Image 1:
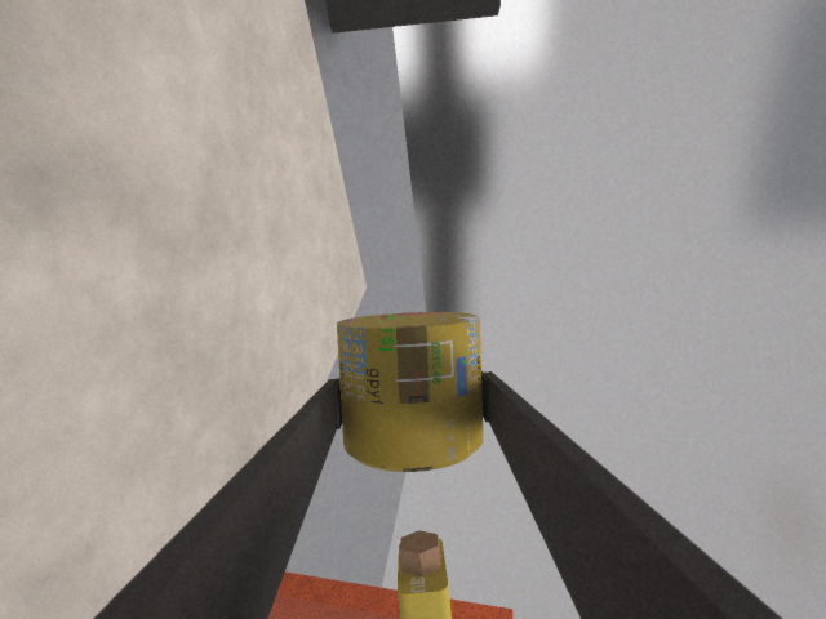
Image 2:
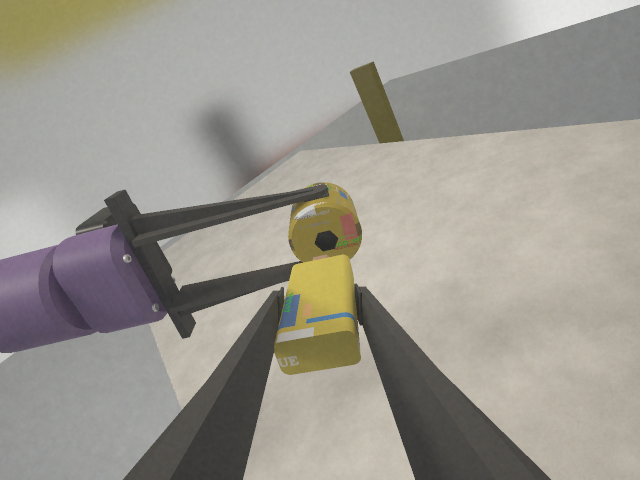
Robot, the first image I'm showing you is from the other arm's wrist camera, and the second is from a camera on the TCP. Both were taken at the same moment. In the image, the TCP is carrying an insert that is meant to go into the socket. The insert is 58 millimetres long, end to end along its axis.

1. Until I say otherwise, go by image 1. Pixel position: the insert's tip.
(419, 541)
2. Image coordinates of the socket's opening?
(408, 444)
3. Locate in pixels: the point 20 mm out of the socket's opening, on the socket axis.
(411, 509)
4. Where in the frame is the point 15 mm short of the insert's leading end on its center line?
(424, 591)
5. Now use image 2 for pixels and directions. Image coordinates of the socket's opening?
(326, 241)
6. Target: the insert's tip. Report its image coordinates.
(323, 265)
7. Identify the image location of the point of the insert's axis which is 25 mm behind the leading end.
(321, 295)
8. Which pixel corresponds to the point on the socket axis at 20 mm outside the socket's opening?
(328, 259)
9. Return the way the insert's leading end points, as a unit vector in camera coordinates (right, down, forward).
[0.04, -0.41, 0.91]
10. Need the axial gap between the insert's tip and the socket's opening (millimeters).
29
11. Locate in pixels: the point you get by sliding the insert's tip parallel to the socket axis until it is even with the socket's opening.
(321, 238)
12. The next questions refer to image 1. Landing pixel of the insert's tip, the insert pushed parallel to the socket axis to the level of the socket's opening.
(415, 446)
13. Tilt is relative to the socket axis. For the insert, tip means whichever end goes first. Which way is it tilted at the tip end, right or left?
left
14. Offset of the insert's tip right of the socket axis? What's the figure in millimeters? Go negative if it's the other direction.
2
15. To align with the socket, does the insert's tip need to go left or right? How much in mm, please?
2 mm left
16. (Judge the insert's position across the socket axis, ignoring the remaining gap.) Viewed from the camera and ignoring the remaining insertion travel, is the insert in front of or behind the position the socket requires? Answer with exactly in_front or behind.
in_front
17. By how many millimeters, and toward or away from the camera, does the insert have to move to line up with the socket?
2 mm away from the camera.
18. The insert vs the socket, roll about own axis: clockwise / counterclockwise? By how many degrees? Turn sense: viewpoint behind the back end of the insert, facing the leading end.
0 degrees
